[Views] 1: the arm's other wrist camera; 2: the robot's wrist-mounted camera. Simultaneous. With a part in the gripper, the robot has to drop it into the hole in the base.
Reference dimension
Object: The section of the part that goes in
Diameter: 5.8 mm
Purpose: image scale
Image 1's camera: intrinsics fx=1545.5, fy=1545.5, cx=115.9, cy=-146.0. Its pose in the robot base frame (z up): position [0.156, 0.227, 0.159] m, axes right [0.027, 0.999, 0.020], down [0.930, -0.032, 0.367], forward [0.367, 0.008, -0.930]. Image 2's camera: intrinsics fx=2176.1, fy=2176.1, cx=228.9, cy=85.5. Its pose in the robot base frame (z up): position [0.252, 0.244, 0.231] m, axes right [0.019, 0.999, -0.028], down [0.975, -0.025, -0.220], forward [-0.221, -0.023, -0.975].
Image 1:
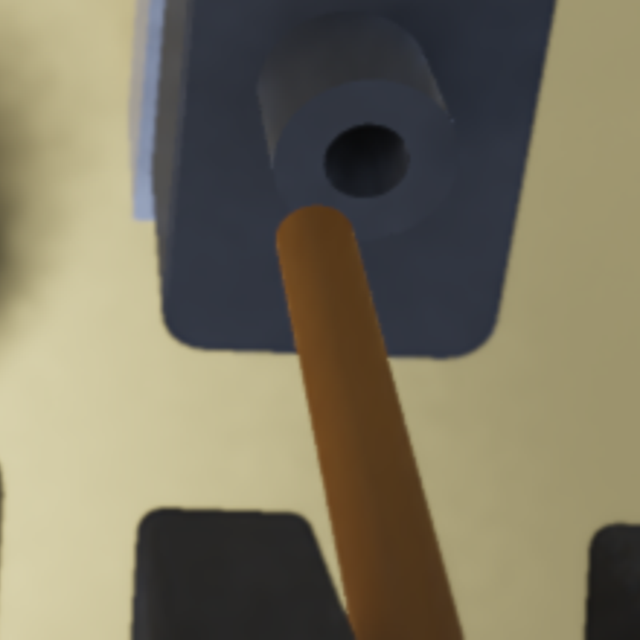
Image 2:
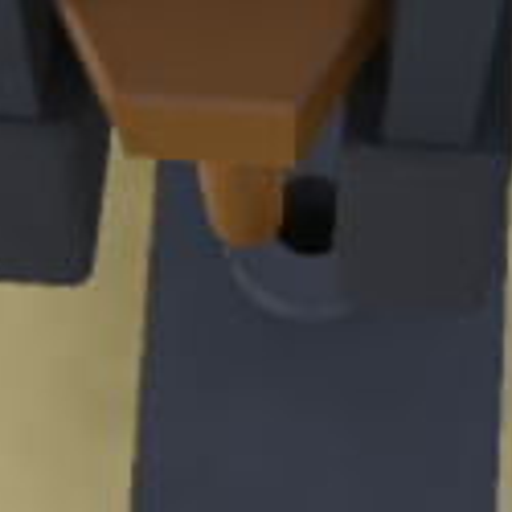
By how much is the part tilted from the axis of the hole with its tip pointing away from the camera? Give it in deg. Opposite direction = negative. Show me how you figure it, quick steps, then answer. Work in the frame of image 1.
Tip at (314, 238)
30 mm back along its center line: (389, 560)
If it were straight, that would be at (389, 560)
The difference has a component of 0.0 px toward the camera
At about 13.65 px/mm, that's 0.0 / 13.65 = 0.0 mm
Its back end leans asin(0.0 / 30) = 0° that way
Final answer: 0
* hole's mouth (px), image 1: (366, 161)
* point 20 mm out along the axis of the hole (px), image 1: (417, 327)
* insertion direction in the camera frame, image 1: [-0.02, -0.37, 0.93]
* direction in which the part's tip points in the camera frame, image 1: [-0.02, -0.37, 0.93]
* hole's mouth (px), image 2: (311, 215)
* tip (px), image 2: (245, 211)
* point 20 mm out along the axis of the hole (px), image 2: (313, 170)
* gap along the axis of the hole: 8.5 mm
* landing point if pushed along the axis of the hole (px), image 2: (247, 228)
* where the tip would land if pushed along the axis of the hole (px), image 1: (299, 174)
